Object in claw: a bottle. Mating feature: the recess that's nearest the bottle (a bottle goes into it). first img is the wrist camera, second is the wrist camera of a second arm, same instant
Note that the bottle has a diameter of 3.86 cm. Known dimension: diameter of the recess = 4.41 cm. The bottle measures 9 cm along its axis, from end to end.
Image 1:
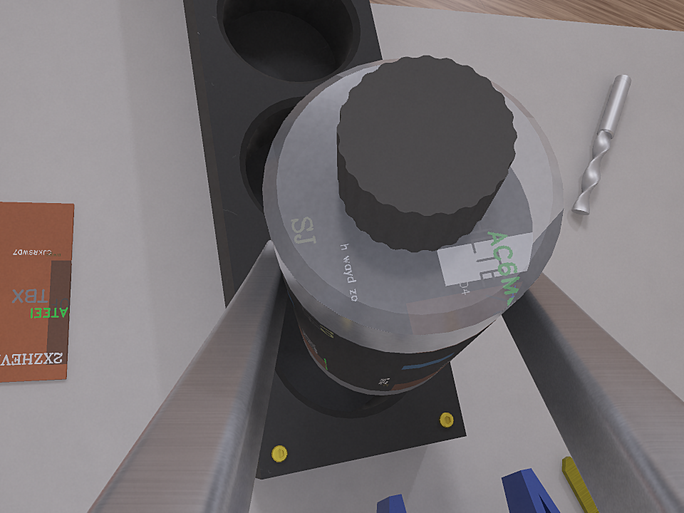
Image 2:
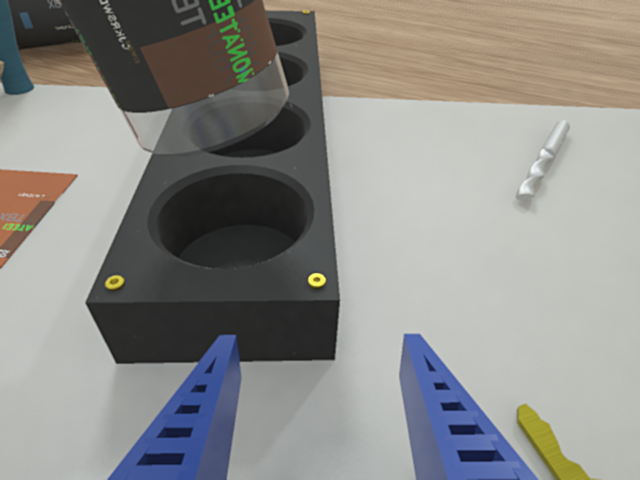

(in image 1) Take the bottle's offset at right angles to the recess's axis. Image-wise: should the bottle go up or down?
Up
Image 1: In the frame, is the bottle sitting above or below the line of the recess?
Below
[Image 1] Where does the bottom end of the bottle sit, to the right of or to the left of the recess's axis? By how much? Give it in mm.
Left, 1 mm
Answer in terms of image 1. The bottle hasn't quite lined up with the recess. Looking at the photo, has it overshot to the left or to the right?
It has overshot to the left.
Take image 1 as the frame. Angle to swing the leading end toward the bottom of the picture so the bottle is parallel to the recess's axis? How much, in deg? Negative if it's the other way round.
-1
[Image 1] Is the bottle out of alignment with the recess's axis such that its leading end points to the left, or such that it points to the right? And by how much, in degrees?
Right, 15°
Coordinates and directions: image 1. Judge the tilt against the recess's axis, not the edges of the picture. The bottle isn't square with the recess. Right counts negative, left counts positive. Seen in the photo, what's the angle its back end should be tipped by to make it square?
-15°
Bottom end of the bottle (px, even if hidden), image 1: (379, 315)
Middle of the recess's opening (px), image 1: (348, 332)
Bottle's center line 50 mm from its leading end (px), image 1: (395, 250)
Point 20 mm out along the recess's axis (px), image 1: (370, 319)
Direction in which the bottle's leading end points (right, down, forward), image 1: [0.00, 0.31, 0.95]
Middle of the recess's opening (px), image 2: (232, 209)
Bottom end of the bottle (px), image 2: (216, 119)
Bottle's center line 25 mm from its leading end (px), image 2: (172, 13)
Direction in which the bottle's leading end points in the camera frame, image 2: [0.24, 0.75, 0.62]
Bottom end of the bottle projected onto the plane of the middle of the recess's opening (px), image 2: (229, 211)
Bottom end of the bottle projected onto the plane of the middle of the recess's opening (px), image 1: (346, 335)
